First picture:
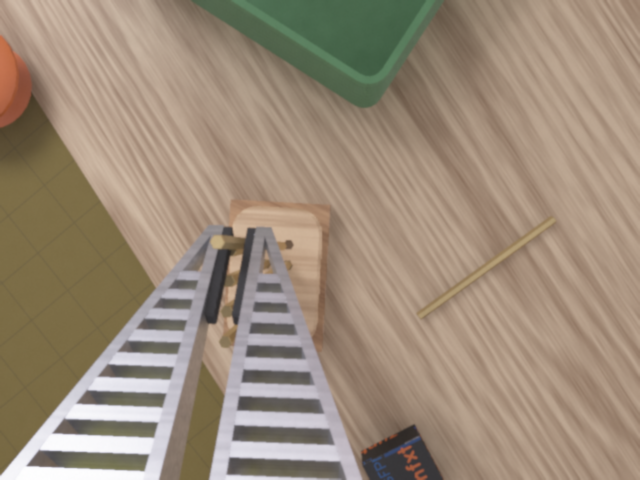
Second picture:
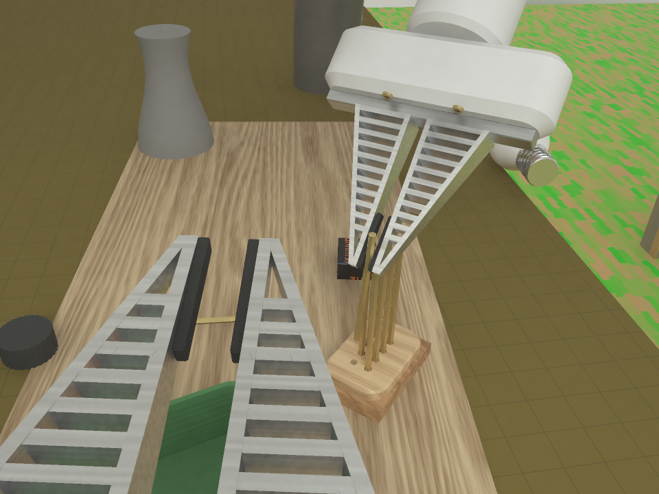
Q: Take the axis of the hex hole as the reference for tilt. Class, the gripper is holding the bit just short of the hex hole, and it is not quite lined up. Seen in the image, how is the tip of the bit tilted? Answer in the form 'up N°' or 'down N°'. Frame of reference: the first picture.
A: down 3°

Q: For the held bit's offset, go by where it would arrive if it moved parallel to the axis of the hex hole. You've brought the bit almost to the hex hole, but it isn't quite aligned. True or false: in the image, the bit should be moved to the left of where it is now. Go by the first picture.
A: False

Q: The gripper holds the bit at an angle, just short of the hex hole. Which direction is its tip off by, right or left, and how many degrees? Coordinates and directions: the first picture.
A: Right, 5 degrees

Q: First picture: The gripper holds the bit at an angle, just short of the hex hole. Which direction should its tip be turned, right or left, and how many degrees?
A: Left, 5 degrees

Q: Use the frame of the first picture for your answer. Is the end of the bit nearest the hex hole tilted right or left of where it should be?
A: right
